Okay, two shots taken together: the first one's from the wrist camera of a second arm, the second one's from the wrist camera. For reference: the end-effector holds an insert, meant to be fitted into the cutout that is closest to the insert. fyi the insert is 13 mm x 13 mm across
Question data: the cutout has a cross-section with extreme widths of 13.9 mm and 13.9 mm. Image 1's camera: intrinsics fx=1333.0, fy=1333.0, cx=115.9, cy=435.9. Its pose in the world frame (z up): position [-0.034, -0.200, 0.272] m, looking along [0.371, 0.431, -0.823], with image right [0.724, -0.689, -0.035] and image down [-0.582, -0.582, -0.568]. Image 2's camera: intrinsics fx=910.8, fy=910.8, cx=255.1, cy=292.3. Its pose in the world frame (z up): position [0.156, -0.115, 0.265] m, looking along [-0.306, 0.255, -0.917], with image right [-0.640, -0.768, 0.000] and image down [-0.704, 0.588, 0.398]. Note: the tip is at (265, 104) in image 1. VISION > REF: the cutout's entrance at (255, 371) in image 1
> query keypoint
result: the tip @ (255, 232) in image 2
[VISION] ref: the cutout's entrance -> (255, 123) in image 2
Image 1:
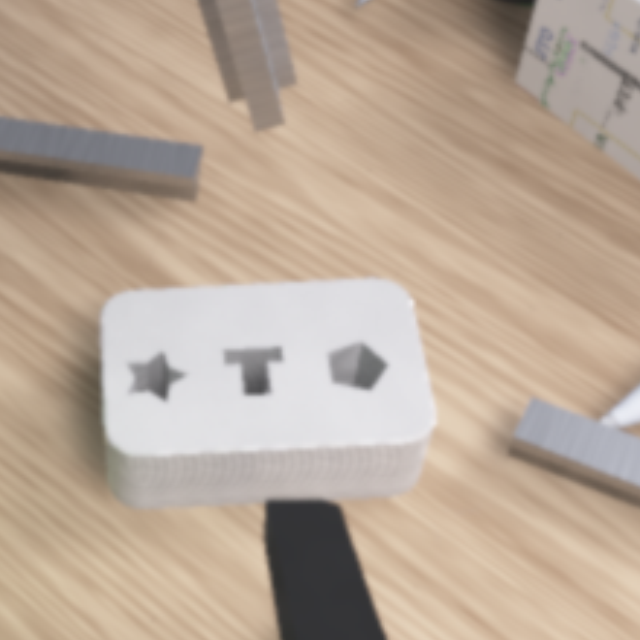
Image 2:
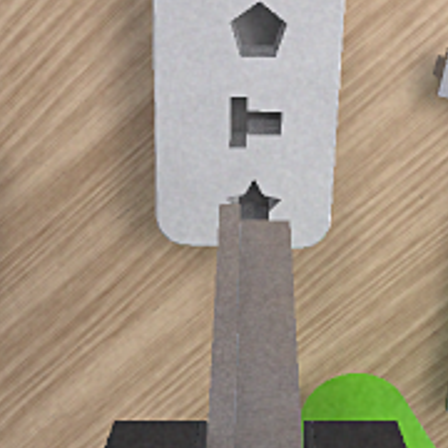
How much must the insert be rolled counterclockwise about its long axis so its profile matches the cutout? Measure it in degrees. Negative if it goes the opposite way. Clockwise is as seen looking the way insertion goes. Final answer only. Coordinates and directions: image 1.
-2
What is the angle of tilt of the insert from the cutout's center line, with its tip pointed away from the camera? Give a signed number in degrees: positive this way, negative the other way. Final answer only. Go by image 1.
+3
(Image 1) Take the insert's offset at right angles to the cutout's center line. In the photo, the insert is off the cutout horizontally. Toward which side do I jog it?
The right side
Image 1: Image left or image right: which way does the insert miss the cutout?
Image left
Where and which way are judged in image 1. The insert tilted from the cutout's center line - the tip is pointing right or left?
Right
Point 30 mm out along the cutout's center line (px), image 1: (262, 286)
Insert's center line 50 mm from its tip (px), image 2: (255, 430)
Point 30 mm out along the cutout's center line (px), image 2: (255, 152)
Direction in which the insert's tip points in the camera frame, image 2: [0.00, -0.62, 0.78]
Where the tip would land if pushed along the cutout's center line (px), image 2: (255, 131)
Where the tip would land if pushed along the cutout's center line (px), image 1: (245, 371)
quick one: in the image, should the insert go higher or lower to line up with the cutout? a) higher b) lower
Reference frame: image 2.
a
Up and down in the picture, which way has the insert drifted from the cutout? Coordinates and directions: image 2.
Down
